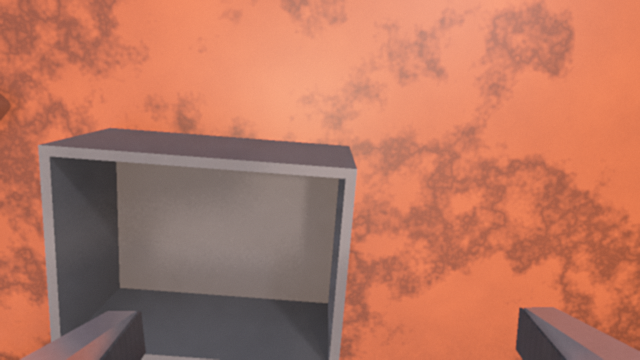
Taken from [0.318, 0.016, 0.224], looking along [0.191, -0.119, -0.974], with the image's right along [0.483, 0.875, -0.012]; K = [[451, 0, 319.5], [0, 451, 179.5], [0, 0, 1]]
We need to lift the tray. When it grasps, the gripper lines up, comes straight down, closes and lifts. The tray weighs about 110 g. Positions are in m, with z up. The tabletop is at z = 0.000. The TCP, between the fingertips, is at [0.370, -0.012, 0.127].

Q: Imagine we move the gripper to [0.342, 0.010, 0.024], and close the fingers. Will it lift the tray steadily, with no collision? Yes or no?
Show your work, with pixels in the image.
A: Open fingertips: [240, 133] and [440, 130]
Their height above the table: 0.024 m
Way in: a finger hits the tray at [220, 159].
Answer: No
